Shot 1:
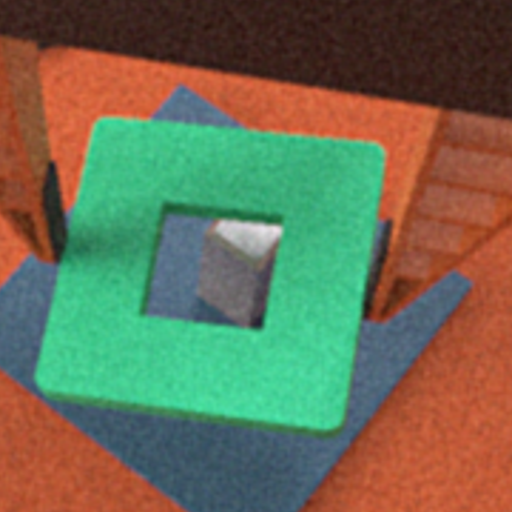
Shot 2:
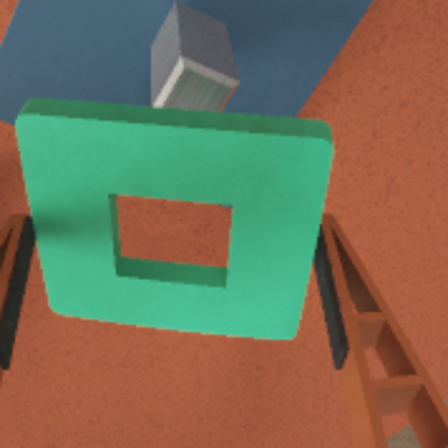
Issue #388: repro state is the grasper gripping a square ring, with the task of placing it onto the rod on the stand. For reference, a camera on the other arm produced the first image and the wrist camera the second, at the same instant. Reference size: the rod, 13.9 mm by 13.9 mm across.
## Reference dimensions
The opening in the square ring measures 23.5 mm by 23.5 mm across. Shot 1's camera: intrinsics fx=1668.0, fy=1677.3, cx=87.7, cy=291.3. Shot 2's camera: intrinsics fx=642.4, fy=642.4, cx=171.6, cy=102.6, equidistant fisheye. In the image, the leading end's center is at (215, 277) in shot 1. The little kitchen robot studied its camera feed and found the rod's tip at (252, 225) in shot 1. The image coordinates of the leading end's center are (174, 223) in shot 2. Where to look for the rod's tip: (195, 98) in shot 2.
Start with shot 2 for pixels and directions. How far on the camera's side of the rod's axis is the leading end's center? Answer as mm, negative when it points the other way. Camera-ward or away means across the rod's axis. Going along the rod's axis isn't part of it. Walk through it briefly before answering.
Shot 2: leading end at (174, 223), rod at (195, 98)
Shot 1: leading end at (215, 277), rod at (252, 225)
Let g be the gap along the axis, d the offset away from shot 2's camera, and s the offset to the right in shot 2
s ≈ -6.4 mm
In shot 2 it looks 24.8 mm out along the axis: 0.51 g + 0.86 d + 0.04 s = 24.8
In shot 1 it looks -10.8 mm out along the axis: 0.44 g - 0.9 d + 0.06 s = -10.8
Solving: g = 16.2 mm, d = 19.5 mm
Answer: -19.5
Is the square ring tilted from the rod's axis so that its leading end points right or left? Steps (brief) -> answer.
Leading end at (174, 223)
10 mm back along its center line: (166, 258)
If it were straight, that would be at (176, 257)
The difference has a component of 9.2 px left
At about 5.18 px/mm, that's 9.2 / 5.18 = 1.8 mm
Its back end leans asin(1.8 / 10) = 10° that way, so its leading end points right
Answer: Right
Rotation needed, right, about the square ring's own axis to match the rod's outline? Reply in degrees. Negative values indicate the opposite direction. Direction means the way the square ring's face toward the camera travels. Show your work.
Across its leading end, its midline runs from (42, 208) to (313, 235)
Matched to the rod, that would run from (48, 163) to (291, 276)
So it's rolled about 27° left
Answer: 27
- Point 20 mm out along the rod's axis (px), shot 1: (260, 180)
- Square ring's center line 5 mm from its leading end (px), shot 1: (212, 266)
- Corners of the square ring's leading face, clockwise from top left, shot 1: (101, 129), (388, 157), (342, 441), (39, 398)
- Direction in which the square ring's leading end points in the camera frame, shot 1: [0.19, 0.38, 0.90]
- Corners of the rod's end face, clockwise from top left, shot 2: (184, 67), (232, 87), (206, 128), (160, 109)
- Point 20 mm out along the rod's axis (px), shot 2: (202, 153)
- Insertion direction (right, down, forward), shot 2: [-0.03, -0.51, 0.86]
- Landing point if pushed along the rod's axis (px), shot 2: (172, 175)
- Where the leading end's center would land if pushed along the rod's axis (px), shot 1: (210, 310)
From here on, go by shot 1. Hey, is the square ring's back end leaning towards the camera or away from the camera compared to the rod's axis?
Towards
